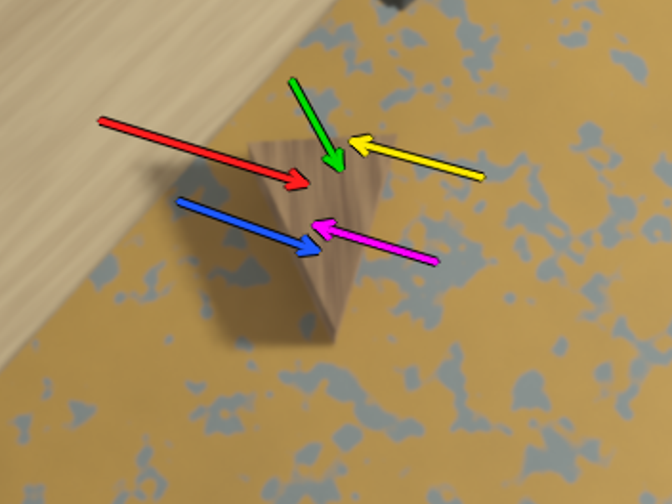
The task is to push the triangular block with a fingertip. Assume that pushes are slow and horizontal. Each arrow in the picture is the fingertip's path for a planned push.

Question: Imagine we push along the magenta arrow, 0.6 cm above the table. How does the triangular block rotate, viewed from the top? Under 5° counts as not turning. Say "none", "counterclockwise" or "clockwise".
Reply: clockwise
